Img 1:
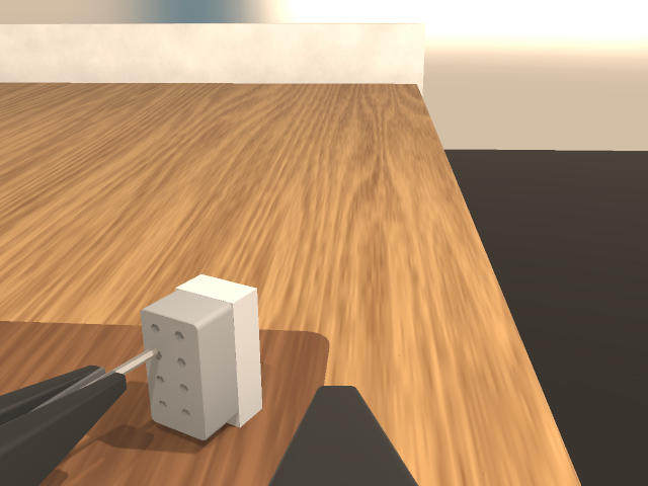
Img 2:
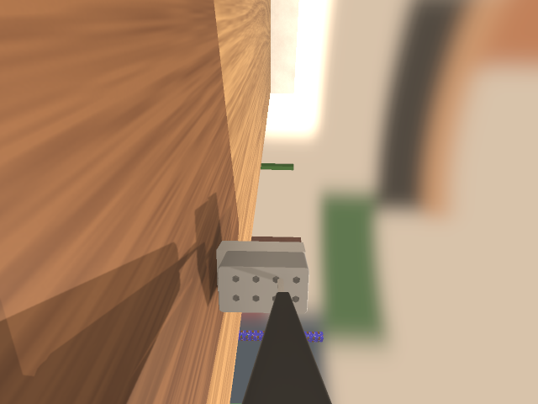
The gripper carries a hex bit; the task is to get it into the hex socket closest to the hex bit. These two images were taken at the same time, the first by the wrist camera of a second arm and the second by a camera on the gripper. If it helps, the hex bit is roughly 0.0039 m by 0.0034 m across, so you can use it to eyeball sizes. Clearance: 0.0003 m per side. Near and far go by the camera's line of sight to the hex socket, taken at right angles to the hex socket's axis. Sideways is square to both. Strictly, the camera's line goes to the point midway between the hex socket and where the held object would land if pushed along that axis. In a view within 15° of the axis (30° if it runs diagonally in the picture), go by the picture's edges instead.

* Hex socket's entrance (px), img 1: (157, 355)
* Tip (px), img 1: (154, 351)
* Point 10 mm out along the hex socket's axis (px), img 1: (139, 366)
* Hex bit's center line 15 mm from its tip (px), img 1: (127, 367)
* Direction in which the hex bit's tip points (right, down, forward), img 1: [0.50, -0.28, 0.82]
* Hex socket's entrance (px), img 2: (276, 279)
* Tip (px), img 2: (280, 280)
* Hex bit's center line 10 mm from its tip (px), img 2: (280, 291)
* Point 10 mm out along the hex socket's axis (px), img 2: (275, 289)
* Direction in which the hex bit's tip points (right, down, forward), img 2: [-0.03, -0.21, 0.98]
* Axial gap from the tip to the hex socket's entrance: 1 mm
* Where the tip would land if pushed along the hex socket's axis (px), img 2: (280, 279)
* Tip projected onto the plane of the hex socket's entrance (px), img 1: (156, 349)
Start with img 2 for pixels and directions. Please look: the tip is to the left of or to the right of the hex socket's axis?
Right
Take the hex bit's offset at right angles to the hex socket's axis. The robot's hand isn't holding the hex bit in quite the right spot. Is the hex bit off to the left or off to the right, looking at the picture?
It's off to the right.
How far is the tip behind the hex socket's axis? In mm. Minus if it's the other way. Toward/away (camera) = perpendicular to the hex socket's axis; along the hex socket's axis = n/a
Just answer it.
0
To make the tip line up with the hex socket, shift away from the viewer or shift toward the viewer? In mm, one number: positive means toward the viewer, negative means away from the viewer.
0
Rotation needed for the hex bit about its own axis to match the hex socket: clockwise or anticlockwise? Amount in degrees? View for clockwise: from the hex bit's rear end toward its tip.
Can't tell exactly from this view: somewhere between 7° clockwise and 24° anticlockwise. A closer look or another angle would help.
